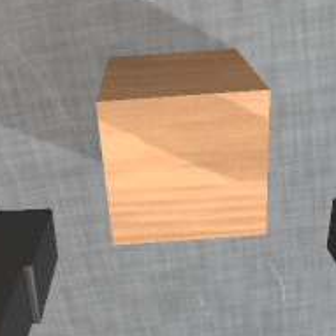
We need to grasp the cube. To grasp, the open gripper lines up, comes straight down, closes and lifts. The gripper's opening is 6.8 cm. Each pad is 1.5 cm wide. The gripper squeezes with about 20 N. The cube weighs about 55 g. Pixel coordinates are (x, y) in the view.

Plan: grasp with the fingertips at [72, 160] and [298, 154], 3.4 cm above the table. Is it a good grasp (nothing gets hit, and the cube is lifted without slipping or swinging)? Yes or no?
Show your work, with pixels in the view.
Way in: clear.
The fingers overlap it by 1.1 cm from their tips.
Width at the pads: 4.5 cm
Once gripped, the pads press on it head-on.
Weight: about 55 g
Center of mass: [180, 137], 0.1 cm horizontally from the middle of where it's gripped
The pads can hold that.
Answer: Yes
